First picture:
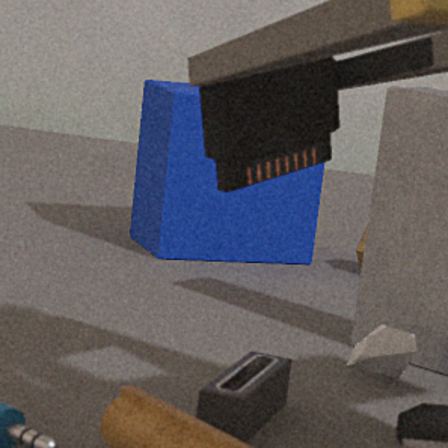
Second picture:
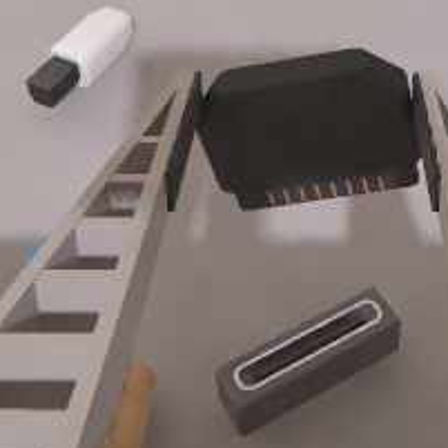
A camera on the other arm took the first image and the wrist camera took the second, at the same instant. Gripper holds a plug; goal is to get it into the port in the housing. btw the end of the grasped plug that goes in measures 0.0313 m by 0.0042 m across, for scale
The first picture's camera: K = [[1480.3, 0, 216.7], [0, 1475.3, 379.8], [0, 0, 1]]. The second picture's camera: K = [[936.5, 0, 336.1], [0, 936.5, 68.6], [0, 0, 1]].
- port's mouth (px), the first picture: (248, 372)
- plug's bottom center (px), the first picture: (276, 174)
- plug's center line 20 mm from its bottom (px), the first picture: (270, 81)
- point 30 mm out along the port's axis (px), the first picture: (264, 239)
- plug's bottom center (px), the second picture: (328, 190)
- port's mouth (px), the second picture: (310, 343)
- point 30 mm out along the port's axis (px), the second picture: (308, 250)
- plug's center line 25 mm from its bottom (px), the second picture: (294, 82)
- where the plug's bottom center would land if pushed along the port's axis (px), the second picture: (327, 332)
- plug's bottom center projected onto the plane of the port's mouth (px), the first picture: (252, 368)

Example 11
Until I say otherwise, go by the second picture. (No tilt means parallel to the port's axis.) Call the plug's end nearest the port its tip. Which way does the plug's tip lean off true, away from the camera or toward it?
Toward

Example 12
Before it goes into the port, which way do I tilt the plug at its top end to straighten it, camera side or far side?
Camera side

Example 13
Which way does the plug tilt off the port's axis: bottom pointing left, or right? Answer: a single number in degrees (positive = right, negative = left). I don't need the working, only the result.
+13

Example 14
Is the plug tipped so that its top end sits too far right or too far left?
left

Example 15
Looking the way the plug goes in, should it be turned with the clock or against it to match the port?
Against it

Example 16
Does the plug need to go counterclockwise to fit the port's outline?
Yes

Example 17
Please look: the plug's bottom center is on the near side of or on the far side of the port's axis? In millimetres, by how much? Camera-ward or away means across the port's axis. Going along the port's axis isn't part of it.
far side, 2.4 mm

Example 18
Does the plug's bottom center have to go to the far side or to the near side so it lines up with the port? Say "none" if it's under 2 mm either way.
near side

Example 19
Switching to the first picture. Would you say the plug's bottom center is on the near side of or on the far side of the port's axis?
far side

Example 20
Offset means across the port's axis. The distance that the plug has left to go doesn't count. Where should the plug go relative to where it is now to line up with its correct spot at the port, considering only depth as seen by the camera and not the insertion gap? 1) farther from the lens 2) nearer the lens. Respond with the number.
2
